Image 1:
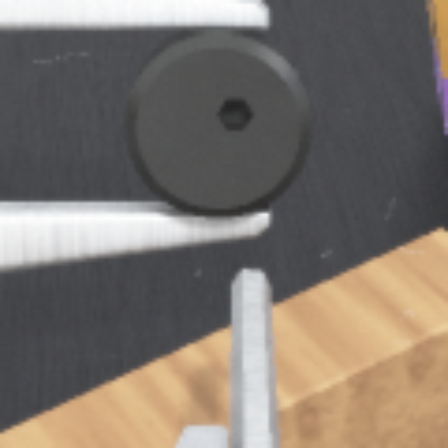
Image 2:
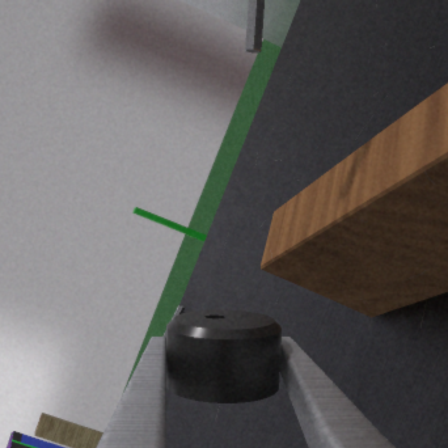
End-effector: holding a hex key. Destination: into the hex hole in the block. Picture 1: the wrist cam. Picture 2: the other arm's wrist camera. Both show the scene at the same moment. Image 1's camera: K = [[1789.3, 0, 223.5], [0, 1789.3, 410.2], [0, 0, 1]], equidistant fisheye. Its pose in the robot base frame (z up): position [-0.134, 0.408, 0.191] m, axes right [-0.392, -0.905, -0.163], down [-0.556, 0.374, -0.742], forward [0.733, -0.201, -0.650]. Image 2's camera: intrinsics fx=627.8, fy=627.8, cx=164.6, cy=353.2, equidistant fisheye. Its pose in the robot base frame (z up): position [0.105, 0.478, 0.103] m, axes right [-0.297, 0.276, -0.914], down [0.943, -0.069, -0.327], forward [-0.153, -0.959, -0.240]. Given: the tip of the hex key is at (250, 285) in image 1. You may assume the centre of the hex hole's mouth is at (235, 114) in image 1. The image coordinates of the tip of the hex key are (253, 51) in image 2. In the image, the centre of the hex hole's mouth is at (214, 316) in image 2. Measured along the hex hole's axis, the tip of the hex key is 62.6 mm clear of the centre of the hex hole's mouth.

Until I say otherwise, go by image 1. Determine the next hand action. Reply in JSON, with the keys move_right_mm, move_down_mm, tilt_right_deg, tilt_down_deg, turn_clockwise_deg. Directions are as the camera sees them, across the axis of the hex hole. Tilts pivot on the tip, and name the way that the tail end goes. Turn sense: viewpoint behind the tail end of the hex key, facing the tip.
{"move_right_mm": -0.9, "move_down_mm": -8.5, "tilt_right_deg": 1, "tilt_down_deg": -4, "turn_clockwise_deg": -5}
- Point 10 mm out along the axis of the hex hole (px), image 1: (236, 126)
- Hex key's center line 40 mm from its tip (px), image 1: (254, 436)
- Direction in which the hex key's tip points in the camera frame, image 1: [0.00, -0.39, 0.92]
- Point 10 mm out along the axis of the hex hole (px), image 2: (215, 274)
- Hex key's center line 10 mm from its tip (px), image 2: (255, 11)
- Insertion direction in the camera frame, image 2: [0.00, 0.97, 0.25]
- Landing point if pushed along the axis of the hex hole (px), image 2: (250, 316)
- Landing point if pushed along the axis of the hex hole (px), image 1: (241, 173)
